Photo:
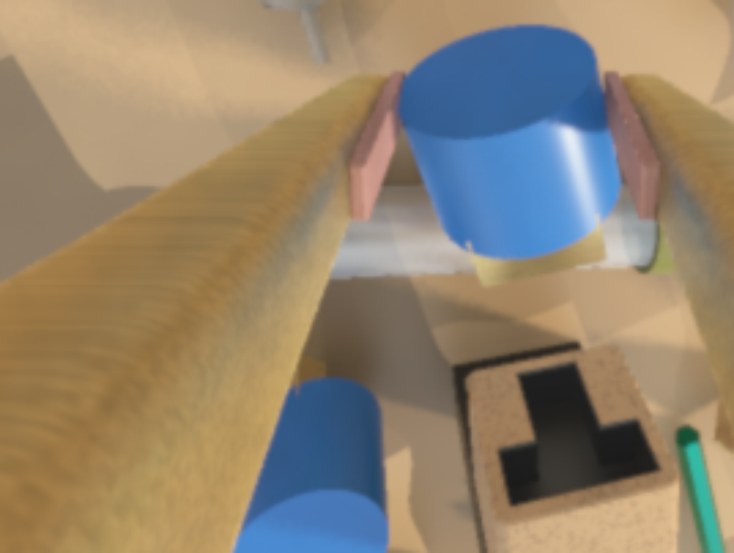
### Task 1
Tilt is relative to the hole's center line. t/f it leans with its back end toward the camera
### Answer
true

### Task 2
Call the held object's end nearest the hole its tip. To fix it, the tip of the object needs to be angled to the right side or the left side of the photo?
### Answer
It needs to be angled to the left side.

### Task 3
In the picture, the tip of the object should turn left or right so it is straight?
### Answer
left

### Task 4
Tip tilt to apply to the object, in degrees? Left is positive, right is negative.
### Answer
+10°

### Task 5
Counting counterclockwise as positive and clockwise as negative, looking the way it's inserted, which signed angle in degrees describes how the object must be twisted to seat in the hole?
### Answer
9°

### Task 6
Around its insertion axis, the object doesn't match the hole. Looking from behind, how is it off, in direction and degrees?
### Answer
Clockwise by 9°

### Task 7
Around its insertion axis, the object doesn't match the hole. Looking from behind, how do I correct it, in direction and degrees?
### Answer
Counter-clockwise by 9°

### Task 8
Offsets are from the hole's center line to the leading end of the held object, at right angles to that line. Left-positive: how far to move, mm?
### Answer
-3.8 mm

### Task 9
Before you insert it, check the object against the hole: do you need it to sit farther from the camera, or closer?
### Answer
Closer

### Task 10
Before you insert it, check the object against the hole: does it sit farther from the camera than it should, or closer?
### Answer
Farther

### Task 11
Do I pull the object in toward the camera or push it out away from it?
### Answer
Pull it in toward the camera, 14.3 mm.
